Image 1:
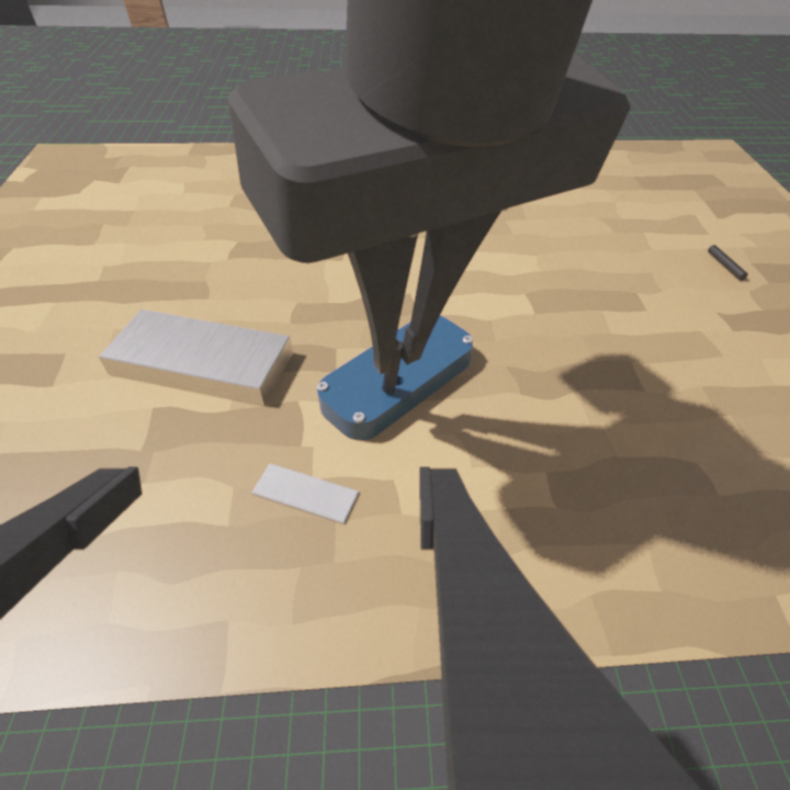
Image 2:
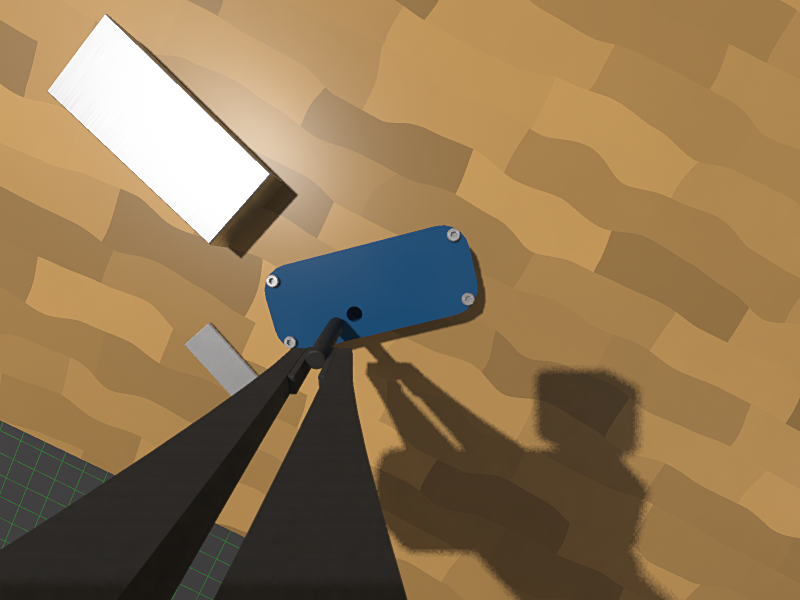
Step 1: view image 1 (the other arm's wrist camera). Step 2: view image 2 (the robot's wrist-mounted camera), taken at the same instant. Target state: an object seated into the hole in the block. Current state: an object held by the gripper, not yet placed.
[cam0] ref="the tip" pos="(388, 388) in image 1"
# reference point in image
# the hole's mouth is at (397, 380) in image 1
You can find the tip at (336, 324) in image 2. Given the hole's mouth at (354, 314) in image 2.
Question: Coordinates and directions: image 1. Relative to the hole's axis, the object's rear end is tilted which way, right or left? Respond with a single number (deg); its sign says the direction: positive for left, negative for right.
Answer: -6
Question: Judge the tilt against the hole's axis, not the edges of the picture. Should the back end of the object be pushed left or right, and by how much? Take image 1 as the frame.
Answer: Left, 6°
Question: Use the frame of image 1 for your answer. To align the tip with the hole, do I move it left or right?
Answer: Right
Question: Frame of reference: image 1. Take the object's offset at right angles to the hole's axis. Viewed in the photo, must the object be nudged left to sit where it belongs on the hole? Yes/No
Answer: No
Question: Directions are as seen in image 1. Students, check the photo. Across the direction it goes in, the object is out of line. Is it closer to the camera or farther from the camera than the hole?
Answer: Closer
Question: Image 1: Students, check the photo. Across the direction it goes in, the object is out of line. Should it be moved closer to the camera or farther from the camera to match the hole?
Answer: Farther
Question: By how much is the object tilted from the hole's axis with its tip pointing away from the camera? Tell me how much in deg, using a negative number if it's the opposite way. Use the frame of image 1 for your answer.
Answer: +8
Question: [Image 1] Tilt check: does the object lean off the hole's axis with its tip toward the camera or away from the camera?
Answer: Away
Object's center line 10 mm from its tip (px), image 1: (390, 377)
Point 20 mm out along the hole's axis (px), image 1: (397, 352)
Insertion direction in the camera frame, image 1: [-0.03, 0.66, 0.75]
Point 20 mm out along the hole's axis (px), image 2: (345, 321)
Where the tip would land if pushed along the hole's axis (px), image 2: (337, 323)
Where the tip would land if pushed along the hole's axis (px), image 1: (388, 391)
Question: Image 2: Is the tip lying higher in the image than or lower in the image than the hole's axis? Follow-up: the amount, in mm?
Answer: Lower, 4.1 mm
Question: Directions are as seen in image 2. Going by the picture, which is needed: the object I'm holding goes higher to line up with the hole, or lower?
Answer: higher
